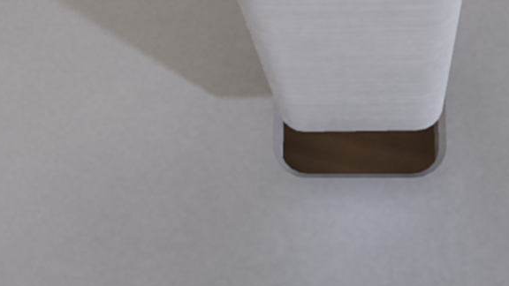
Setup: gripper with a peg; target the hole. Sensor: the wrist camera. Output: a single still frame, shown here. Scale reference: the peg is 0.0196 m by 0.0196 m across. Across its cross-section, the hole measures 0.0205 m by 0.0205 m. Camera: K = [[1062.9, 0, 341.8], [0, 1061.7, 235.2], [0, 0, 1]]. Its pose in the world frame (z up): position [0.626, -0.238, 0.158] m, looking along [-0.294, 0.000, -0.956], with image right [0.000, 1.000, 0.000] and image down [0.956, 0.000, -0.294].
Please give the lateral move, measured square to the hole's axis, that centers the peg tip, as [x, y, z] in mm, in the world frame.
[1.1, 0.0, 0.0]

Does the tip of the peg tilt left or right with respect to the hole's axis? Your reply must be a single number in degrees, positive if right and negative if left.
2

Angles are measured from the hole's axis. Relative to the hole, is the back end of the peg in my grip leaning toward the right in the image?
No

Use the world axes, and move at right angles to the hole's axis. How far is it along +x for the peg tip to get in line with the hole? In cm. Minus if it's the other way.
0.11

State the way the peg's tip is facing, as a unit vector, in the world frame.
[-0.14, 0.04, -0.99]

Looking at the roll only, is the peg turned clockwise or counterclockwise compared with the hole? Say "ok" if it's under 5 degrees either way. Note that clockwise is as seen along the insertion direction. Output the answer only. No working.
ok

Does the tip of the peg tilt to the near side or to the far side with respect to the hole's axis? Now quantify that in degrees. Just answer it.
Far side, 8 degrees

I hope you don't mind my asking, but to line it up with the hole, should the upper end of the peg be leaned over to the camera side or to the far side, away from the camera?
Far side

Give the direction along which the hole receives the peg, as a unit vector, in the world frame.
[0.00, 0.00, -1.00]

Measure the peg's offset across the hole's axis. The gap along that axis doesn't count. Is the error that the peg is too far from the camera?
Yes

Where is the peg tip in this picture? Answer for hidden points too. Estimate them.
(360, 55)

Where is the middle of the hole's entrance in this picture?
(359, 97)

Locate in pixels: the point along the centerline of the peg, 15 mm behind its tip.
(356, 9)

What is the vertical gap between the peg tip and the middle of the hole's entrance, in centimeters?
0.99 cm

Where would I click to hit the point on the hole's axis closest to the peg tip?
(360, 63)

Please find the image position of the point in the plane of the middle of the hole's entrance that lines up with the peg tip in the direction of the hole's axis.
(359, 89)

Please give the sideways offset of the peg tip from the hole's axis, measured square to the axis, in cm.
0.11 cm
